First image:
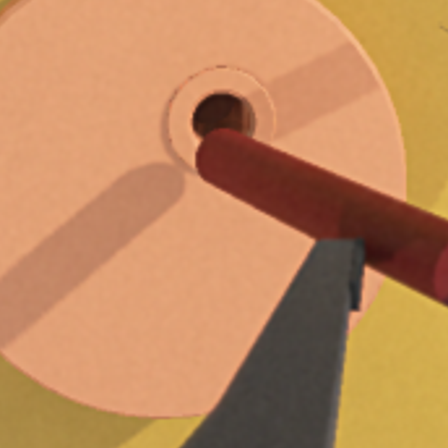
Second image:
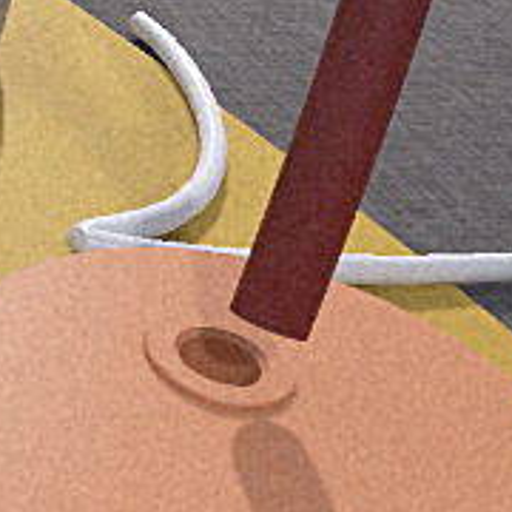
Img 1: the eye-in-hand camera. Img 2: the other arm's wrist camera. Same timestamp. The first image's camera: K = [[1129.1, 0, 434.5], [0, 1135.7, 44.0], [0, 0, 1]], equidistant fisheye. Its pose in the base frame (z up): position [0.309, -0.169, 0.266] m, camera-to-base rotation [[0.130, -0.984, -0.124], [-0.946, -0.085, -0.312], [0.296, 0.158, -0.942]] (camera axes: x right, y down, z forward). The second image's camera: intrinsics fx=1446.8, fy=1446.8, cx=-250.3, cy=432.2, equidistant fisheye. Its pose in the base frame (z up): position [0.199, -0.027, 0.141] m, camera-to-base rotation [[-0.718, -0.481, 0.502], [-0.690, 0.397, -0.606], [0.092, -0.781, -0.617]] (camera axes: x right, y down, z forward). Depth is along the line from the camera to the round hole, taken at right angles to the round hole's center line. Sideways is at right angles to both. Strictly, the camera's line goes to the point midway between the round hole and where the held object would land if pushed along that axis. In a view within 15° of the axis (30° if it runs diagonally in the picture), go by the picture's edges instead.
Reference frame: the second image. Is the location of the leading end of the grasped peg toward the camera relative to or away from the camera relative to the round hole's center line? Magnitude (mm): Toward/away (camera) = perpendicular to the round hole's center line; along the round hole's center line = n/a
toward, 2.1 mm

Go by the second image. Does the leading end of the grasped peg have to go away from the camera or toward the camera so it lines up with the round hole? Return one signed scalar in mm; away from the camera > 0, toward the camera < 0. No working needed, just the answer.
2.1

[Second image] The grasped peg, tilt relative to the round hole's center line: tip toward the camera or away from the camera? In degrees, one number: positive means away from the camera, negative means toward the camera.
-19.0

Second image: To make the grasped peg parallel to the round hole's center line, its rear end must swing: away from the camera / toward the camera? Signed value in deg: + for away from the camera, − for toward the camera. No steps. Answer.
-19.0

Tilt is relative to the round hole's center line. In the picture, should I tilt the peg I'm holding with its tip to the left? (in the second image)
No

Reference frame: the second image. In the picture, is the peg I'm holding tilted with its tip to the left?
Yes
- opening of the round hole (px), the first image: [221, 123]
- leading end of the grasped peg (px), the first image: [221, 157]
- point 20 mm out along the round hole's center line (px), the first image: [233, 146]
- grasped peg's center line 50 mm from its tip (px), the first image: [350, 218]
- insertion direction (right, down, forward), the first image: [-0.30, -0.16, 0.94]
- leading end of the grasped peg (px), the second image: [268, 323]
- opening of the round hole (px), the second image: [222, 355]
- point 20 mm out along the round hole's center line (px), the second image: [260, 238]
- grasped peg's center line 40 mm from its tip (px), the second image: [366, 56]
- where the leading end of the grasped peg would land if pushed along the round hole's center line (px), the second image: [250, 373]
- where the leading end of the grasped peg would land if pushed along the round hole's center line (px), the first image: [216, 146]

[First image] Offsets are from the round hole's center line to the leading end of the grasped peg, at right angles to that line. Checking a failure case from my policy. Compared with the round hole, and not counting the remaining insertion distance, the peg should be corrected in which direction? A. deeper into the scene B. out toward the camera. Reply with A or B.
B

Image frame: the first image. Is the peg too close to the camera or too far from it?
Too far
